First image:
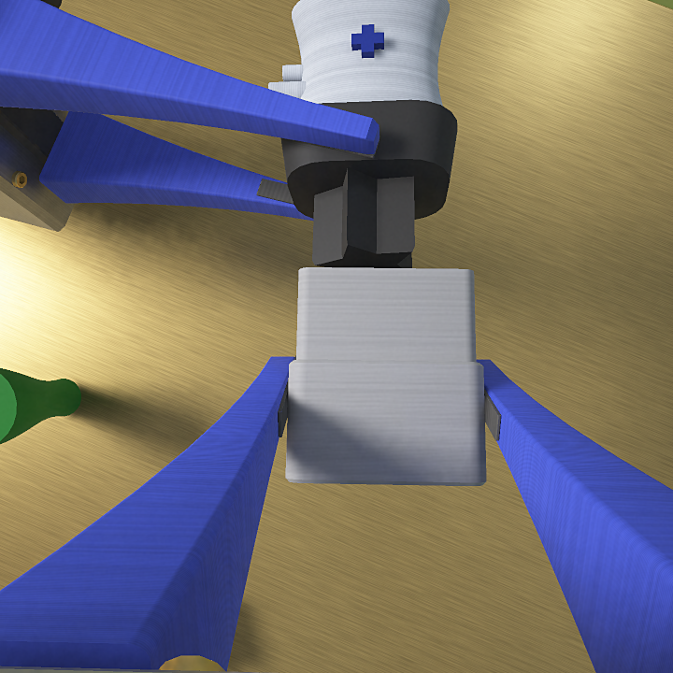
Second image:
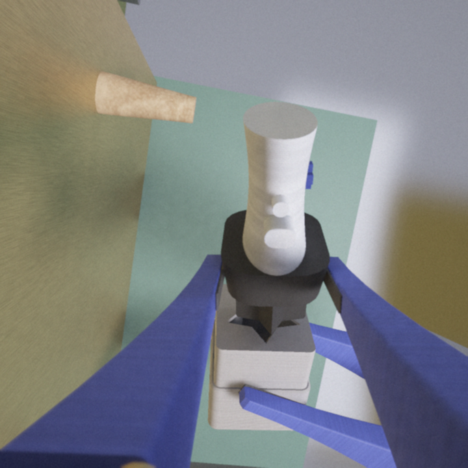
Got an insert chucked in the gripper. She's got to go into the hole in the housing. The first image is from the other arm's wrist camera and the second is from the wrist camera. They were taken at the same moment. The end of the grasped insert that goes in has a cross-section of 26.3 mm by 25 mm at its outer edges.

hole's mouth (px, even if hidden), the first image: (381, 289)
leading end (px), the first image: (367, 264)
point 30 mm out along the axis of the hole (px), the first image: (382, 175)
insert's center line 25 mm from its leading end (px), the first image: (368, 173)
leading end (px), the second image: (270, 310)
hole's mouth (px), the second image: (262, 314)
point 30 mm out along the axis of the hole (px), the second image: (271, 253)
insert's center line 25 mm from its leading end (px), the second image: (272, 257)
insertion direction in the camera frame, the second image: [-0.07, 0.86, 0.50]
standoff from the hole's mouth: 5.7 mm
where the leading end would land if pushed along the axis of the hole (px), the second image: (268, 321)
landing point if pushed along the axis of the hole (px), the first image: (367, 287)
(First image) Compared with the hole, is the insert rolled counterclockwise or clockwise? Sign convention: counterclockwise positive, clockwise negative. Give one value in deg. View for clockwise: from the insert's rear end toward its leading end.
-4
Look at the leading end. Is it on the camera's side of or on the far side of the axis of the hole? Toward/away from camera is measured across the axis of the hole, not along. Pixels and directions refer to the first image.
camera's side
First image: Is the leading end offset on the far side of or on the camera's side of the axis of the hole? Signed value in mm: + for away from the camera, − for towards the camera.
-2.2
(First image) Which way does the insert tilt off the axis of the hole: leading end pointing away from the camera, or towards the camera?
towards
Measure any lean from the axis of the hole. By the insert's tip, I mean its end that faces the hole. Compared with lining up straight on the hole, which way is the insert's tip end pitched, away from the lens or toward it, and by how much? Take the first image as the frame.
Toward the lens, 4°
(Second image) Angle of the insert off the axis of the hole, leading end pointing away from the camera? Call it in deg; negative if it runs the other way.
1
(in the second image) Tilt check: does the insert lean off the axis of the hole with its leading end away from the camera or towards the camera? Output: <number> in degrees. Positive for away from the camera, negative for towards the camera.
1
